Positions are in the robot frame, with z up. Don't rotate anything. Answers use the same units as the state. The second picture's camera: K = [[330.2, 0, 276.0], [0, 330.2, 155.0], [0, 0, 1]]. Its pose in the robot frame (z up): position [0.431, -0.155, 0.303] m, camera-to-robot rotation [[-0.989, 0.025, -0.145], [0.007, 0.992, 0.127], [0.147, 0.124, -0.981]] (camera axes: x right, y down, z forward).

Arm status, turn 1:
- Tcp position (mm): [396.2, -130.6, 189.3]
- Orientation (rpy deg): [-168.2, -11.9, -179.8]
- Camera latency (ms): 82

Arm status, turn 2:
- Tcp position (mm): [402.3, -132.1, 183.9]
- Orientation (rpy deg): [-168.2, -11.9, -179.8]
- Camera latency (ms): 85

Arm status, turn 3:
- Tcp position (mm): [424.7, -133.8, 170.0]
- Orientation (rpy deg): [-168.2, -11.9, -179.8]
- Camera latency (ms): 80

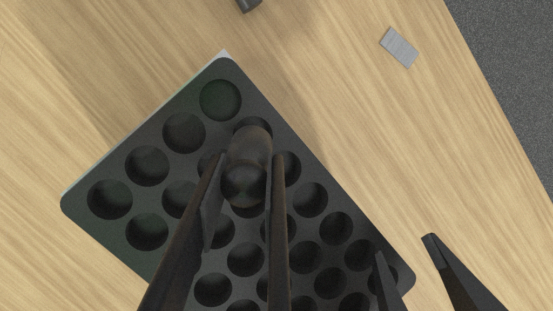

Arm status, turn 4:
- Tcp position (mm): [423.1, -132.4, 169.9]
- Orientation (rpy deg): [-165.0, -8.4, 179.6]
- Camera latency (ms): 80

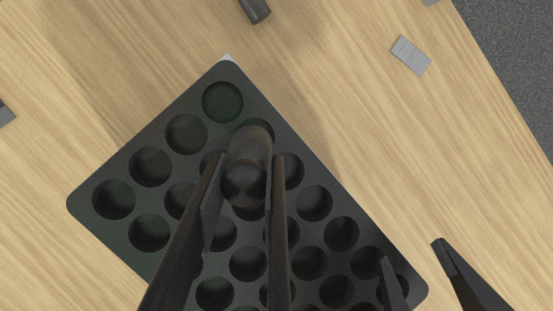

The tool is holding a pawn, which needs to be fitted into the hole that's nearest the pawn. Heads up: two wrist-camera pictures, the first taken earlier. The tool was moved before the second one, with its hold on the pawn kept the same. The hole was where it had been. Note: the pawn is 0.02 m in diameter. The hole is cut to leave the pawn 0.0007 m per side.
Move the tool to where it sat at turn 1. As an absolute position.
[396.2, -130.6, 189.3]
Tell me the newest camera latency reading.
80 ms
